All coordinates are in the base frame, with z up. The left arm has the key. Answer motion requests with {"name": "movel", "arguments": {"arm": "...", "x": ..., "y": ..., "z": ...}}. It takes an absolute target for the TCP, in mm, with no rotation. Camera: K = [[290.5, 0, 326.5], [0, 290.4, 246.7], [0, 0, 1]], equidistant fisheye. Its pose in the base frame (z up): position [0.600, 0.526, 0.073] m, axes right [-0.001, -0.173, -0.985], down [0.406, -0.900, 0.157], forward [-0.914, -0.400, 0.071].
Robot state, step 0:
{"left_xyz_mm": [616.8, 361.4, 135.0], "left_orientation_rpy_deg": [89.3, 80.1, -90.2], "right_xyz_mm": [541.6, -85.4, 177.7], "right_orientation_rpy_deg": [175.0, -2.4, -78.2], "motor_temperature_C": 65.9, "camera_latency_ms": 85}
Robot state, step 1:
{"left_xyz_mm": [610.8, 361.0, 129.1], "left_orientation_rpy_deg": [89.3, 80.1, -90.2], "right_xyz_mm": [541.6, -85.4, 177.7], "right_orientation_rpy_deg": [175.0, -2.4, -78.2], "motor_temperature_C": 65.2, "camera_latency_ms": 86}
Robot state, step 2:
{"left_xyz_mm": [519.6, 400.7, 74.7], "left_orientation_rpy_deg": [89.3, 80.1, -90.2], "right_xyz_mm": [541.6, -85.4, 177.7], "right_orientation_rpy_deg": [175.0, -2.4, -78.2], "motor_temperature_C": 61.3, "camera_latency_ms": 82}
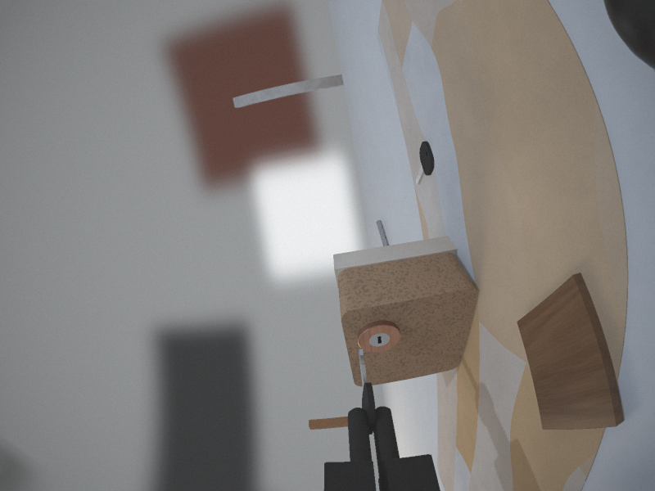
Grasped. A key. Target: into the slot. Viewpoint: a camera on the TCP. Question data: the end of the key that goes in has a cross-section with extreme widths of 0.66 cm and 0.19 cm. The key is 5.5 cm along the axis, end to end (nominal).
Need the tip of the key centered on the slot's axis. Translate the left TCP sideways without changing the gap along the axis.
{"name": "movel", "arguments": {"arm": "left", "x": 520.1, "y": 403.8, "z": 62.6}}
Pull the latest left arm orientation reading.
[89.3, 80.1, -90.2]
